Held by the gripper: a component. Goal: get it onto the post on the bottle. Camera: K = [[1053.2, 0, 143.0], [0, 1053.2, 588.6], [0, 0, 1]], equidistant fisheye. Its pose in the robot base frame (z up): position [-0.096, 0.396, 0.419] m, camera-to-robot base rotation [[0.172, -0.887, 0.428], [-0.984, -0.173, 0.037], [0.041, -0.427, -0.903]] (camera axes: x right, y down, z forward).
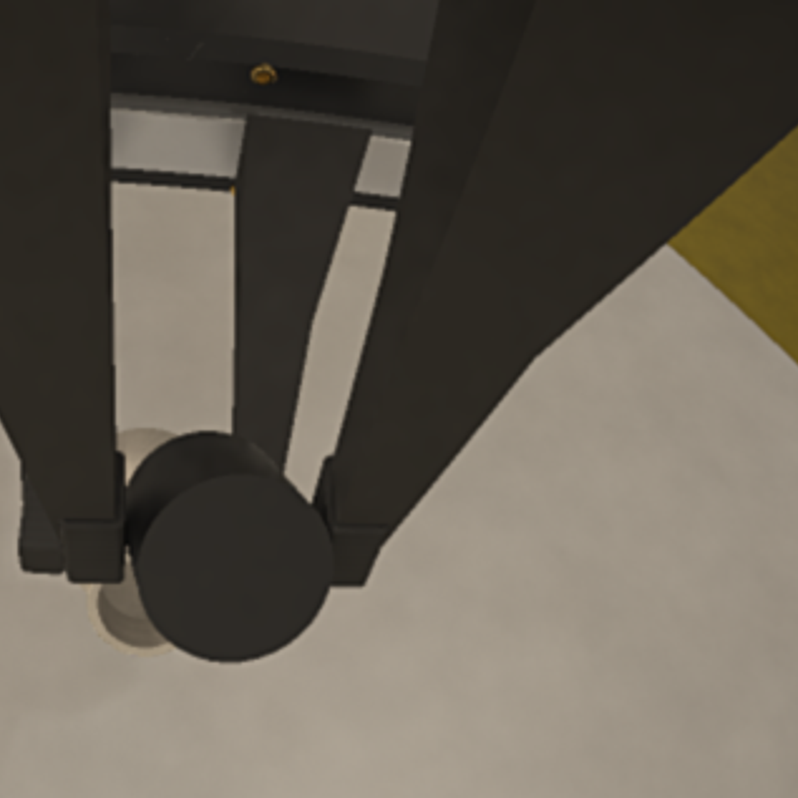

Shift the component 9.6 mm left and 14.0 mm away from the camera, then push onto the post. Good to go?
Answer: Not yet. Tilt the component's tail end 6° left, pivoting on its leading end. Then make that move, and slide it straight on.
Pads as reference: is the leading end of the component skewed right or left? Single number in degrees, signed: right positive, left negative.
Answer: -6
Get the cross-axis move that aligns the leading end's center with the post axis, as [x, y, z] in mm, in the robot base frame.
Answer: [-11.6, 6.1, -10.9]
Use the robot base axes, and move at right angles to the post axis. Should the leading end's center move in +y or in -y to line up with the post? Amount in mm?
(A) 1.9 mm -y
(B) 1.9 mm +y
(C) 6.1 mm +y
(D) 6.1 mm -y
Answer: C
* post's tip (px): [145, 604]
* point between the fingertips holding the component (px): [217, 550]
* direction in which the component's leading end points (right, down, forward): [-0.10, -0.35, 0.93]
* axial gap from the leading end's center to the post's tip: 2.7 mm
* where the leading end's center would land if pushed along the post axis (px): [204, 507]
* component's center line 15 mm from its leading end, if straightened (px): [211, 545]
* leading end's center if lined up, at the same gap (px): [145, 610]
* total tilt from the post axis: 6°
